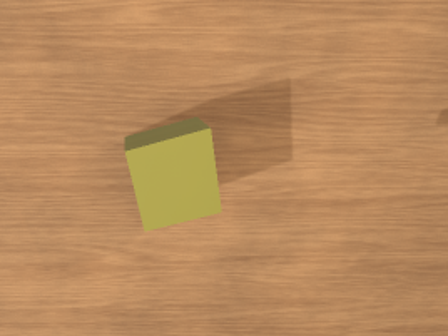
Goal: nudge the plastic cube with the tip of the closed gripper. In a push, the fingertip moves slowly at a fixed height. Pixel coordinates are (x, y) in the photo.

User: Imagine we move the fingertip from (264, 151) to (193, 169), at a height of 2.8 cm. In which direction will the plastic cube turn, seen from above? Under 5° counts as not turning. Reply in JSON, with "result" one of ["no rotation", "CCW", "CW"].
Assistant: {"result": "no rotation"}
